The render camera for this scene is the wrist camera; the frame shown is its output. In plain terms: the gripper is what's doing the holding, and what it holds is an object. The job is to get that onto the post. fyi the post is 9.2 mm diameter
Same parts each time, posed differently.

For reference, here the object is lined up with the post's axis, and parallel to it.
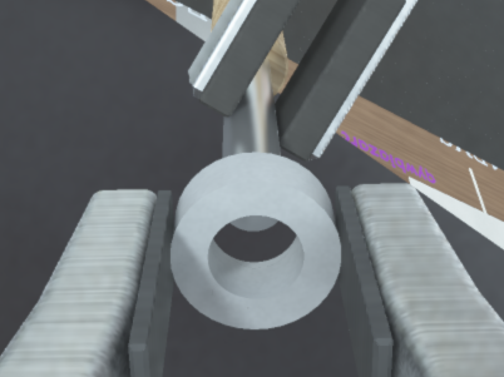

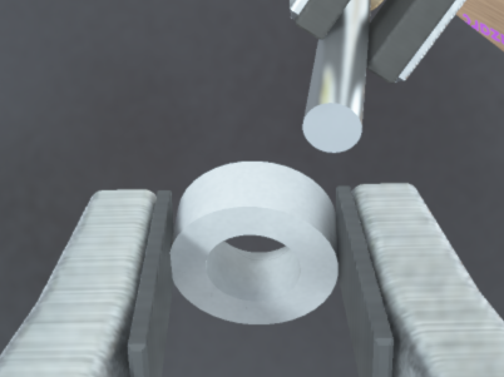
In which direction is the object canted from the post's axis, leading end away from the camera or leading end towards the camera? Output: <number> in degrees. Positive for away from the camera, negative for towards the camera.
-4

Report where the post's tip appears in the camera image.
(332, 128)

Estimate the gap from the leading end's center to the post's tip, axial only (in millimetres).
24 mm

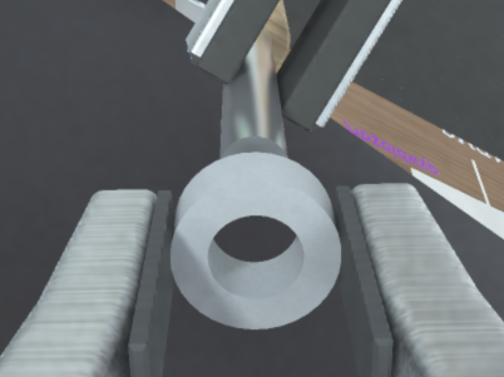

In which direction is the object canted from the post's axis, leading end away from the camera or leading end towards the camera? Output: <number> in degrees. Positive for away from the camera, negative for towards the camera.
0

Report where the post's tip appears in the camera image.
(254, 168)

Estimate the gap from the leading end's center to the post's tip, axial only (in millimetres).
2 mm

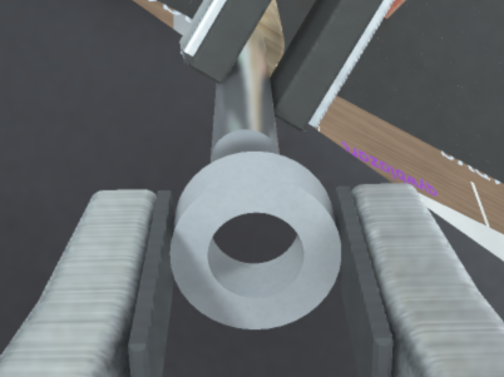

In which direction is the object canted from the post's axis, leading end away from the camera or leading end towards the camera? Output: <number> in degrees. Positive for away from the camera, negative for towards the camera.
0

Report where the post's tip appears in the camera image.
(245, 161)

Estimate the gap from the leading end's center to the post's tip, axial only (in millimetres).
2 mm

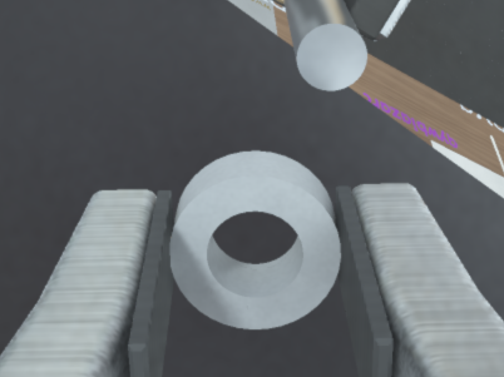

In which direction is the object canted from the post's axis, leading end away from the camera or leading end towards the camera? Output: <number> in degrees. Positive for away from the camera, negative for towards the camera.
3

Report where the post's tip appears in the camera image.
(331, 57)

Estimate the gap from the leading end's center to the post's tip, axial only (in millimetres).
6 mm

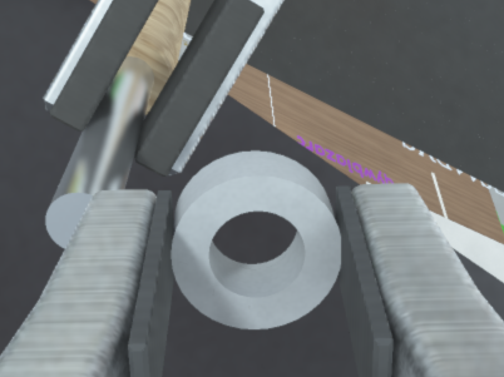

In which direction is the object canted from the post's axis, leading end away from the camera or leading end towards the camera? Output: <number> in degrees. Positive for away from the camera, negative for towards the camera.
4

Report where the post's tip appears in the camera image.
(79, 223)

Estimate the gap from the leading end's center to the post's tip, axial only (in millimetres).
1 mm

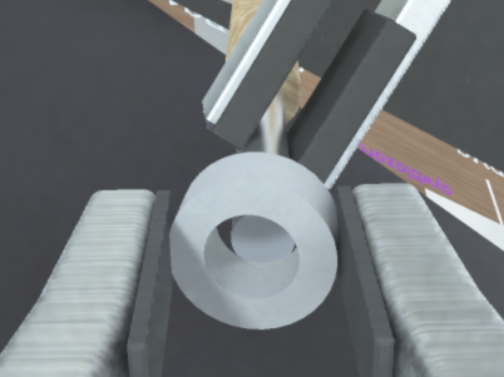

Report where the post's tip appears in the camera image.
(263, 238)

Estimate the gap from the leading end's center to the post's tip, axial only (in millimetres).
7 mm

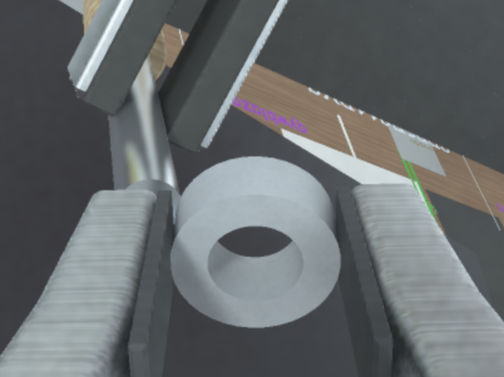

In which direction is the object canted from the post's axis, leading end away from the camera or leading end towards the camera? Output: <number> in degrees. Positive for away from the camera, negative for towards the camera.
-2

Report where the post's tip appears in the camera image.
(149, 207)

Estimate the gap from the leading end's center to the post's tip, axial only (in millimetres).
8 mm
